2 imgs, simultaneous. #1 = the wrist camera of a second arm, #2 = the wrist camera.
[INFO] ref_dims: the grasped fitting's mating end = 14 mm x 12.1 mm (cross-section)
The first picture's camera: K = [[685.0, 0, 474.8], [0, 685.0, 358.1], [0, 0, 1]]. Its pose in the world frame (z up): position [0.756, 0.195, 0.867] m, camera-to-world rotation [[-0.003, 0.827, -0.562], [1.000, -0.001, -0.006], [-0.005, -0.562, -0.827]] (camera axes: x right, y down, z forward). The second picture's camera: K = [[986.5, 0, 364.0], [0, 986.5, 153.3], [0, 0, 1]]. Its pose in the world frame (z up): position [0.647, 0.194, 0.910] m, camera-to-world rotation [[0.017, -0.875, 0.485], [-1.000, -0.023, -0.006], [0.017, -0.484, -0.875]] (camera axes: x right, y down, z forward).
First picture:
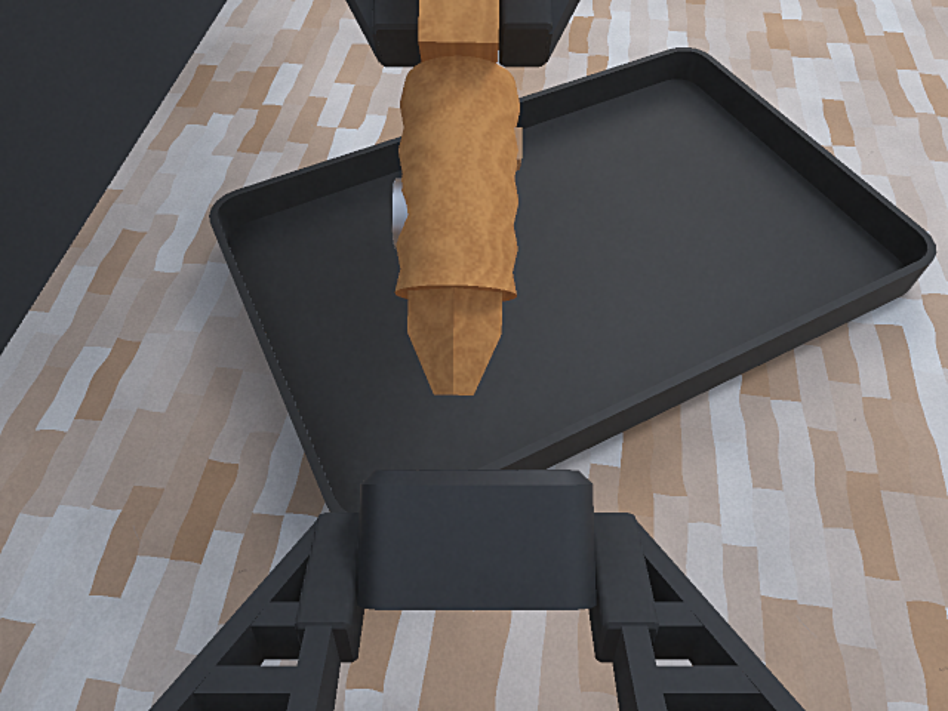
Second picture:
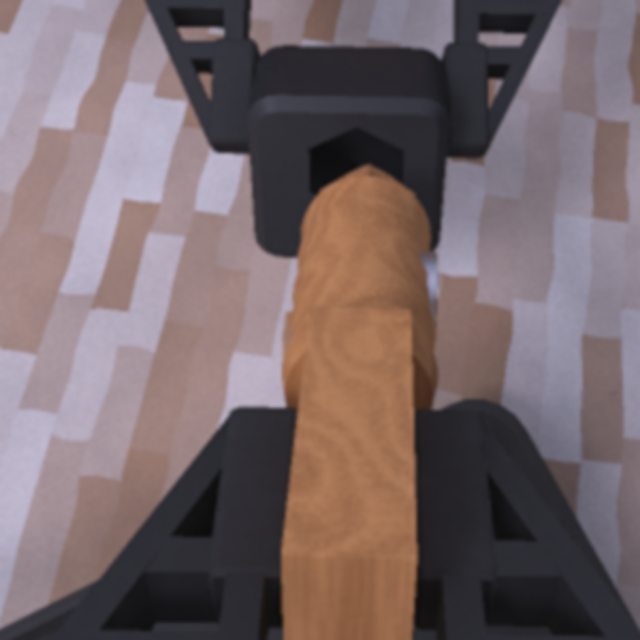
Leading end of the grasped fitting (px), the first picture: (454, 394)
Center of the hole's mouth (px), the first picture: (467, 469)
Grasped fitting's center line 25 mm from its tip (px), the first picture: (457, 209)
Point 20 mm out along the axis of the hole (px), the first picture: (467, 328)
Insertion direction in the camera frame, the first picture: [0.00, 0.99, -0.16]
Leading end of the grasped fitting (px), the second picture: (368, 183)
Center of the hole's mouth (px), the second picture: (356, 171)
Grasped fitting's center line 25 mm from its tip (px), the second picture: (363, 294)
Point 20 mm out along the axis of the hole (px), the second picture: (354, 261)
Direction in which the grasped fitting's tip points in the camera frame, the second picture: [0.03, -0.49, 0.87]
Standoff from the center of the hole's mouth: 9.9 mm
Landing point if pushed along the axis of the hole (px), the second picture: (368, 141)
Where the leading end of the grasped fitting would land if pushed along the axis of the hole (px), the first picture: (453, 470)

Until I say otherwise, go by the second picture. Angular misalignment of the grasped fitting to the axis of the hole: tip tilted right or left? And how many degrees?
1 degree right

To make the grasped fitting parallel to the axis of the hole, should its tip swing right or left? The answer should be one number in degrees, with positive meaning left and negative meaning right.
1

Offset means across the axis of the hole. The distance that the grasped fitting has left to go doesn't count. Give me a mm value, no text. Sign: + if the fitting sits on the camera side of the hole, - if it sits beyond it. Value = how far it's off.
5.5

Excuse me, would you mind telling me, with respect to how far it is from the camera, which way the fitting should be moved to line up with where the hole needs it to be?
Farther from the camera

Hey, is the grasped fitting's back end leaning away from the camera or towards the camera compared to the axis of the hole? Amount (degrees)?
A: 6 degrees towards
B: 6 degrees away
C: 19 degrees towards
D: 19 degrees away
A

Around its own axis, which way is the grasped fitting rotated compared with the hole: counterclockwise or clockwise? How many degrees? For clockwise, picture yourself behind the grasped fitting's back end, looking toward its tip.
0 degrees

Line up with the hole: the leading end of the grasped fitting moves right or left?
Left

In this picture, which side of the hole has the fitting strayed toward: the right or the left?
It has strayed toward the right.

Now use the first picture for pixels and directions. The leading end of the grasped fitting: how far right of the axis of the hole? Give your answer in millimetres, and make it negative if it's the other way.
-1.9

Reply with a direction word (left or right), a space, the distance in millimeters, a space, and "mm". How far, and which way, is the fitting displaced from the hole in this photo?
left 1.9 mm
